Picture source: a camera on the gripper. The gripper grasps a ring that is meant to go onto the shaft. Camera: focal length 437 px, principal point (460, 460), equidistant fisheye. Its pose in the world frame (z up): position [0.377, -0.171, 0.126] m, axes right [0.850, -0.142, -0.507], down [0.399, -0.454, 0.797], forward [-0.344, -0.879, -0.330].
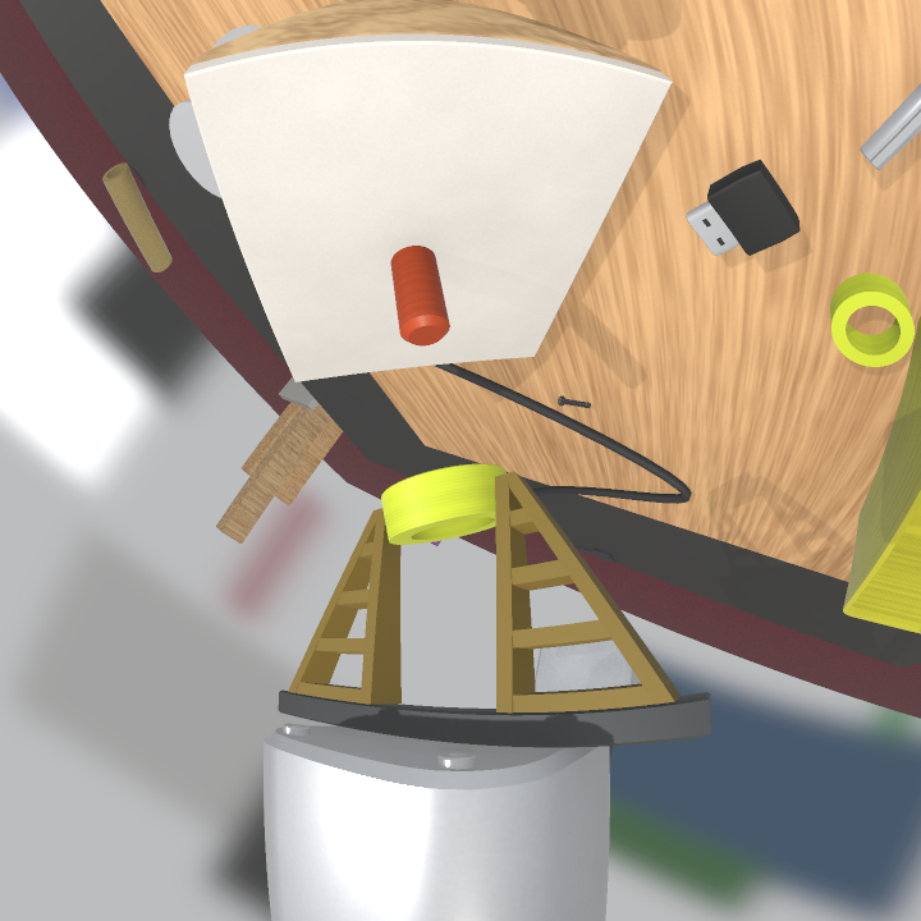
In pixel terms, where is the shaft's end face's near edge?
(424, 325)
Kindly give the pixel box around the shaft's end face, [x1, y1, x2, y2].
[408, 325, 443, 345]
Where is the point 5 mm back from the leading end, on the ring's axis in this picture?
(448, 507)
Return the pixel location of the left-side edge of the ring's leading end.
(382, 499)
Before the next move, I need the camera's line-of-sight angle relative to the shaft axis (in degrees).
56
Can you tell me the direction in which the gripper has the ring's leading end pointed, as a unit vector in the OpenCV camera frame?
[-0.22, -0.93, 0.30]
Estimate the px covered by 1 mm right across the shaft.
3.7
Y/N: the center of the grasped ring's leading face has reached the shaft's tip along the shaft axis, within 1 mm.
No
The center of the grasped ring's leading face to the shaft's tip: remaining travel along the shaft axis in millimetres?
42.7 mm
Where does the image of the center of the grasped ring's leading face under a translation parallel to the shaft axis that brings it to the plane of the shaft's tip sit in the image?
(416, 325)
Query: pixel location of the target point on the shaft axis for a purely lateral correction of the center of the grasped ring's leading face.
(453, 490)
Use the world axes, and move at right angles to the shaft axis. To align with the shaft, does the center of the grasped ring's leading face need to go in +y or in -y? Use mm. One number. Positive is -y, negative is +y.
5.5
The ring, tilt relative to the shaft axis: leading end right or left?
Left
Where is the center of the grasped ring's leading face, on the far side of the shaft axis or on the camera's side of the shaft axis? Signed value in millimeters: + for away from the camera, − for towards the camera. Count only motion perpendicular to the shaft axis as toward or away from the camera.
-5.4
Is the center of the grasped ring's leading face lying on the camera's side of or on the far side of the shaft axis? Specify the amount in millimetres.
5.4 mm to the camera's side
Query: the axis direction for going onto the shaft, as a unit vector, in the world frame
[-0.62, 0.20, -0.76]
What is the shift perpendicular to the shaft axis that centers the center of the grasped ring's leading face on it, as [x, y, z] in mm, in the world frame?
[0.4, -5.5, -1.7]
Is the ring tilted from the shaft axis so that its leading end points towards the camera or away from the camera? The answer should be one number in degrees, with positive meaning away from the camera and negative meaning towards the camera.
1
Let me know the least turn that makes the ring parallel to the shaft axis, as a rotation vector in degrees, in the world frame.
[0, -2, -1]
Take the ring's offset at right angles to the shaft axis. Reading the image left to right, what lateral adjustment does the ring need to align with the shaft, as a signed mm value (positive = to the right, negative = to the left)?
+1.9 mm
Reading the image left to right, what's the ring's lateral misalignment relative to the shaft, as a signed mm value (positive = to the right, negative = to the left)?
-1.9 mm
